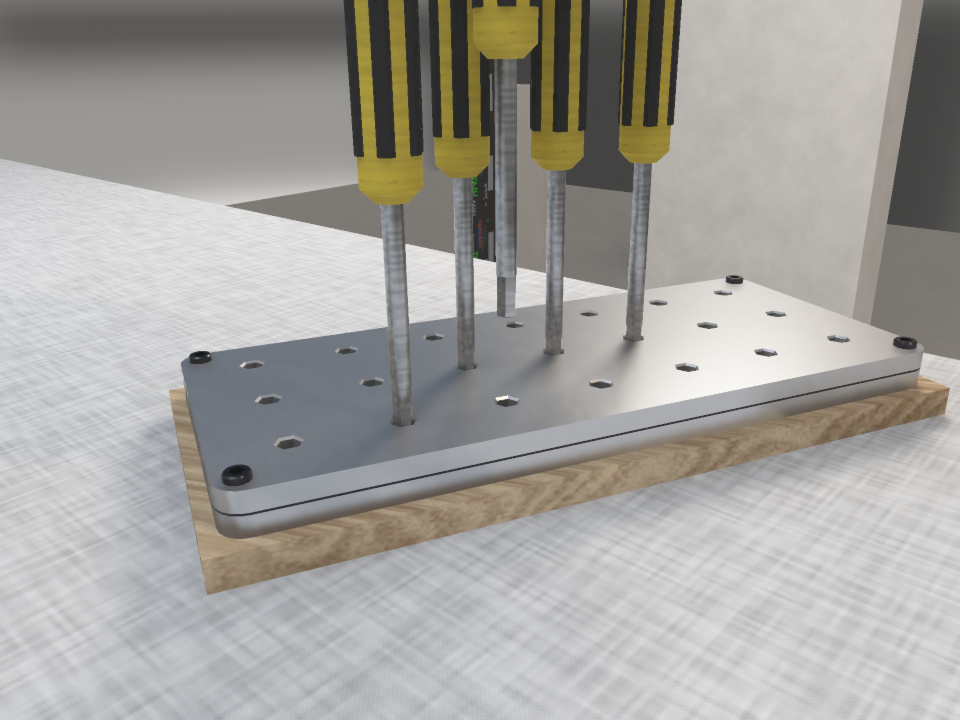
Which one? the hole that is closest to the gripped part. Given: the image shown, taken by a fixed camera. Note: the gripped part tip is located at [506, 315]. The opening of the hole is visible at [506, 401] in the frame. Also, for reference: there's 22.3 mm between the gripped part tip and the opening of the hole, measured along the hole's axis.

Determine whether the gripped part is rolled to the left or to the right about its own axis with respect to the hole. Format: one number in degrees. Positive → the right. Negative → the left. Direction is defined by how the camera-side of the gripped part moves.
0
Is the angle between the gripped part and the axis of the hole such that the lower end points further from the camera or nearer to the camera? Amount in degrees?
0°
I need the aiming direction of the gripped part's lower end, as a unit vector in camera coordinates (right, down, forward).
[0.01, 0.93, 0.36]
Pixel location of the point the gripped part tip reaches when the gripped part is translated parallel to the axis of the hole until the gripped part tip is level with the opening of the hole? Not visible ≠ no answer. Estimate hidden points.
[506, 401]
